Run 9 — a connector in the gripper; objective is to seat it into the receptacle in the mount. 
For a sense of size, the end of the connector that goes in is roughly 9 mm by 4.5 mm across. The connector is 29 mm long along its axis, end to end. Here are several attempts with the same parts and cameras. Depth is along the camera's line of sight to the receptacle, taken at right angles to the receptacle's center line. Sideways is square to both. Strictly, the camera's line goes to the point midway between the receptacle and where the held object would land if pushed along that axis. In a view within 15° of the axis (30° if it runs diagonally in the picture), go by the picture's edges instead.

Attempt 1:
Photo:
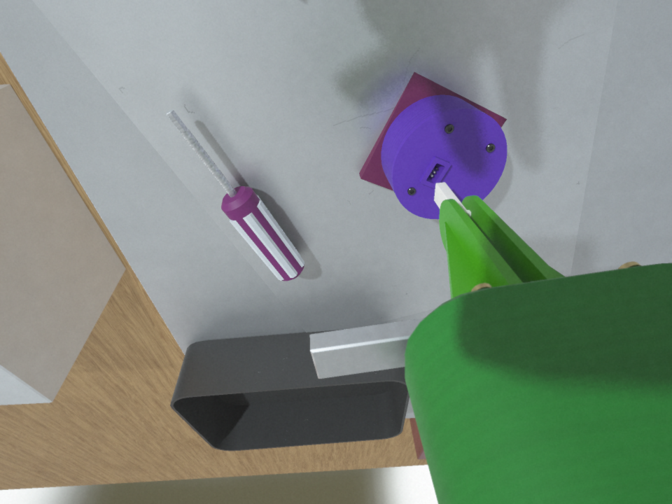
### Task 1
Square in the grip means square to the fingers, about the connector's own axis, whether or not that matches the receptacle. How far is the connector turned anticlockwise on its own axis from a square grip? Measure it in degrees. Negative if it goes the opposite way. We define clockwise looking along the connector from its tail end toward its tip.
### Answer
-3
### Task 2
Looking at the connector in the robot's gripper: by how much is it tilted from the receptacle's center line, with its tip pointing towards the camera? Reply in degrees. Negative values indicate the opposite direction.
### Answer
-2
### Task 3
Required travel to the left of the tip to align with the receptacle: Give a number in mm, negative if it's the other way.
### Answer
-3.4
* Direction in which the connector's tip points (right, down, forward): [-0.07, -0.59, 0.80]
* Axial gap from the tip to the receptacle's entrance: 10.2 mm

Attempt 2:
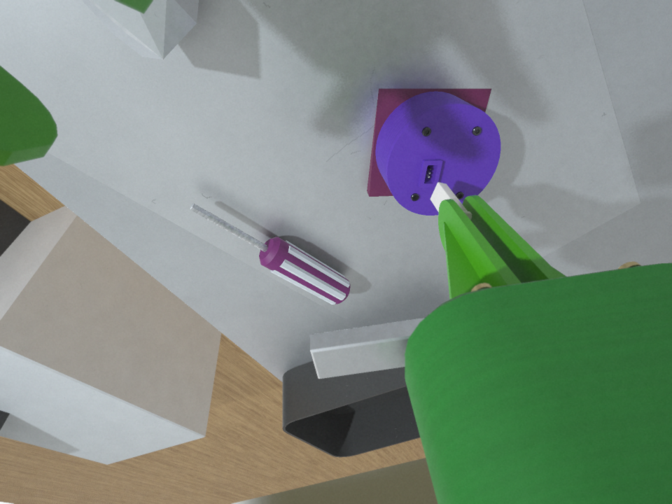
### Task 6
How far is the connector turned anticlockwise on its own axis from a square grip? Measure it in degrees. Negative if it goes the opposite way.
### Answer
-22
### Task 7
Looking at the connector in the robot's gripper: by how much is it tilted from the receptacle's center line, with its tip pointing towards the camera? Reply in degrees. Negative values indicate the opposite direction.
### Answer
-2
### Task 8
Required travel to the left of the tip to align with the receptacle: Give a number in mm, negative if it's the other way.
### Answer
-2.3
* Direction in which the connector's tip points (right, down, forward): [-0.07, -0.59, 0.80]
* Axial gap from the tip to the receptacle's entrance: 11.9 mm
